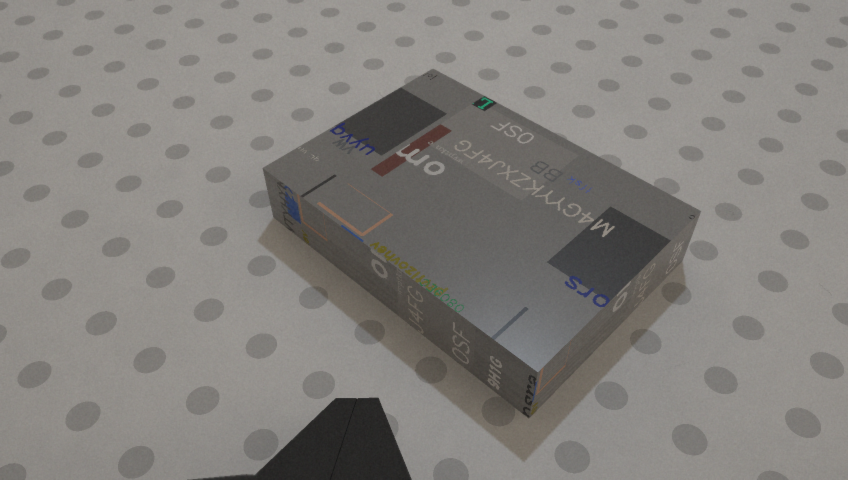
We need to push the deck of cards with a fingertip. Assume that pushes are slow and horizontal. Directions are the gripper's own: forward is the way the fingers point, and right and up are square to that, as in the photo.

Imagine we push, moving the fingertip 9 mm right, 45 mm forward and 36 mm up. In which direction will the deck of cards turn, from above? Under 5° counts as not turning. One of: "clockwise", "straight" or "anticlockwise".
clockwise
